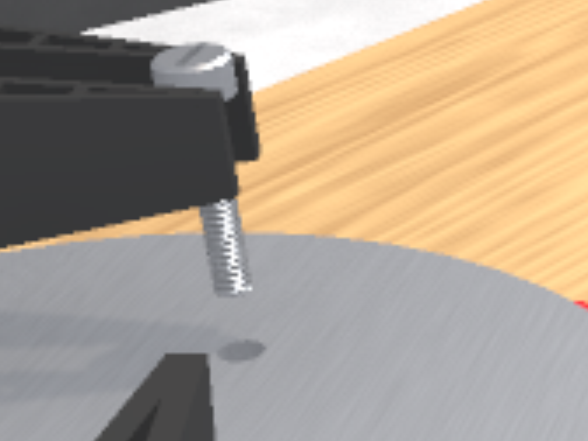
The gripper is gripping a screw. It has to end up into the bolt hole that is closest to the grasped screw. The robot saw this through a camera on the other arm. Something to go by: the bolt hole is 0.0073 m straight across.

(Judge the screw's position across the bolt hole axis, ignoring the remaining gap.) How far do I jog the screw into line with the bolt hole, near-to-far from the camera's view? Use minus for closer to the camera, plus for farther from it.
-3.8 mm

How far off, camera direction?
3.8 mm too far from the camera.

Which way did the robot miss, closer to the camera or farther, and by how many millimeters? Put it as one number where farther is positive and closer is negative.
+3.8 mm
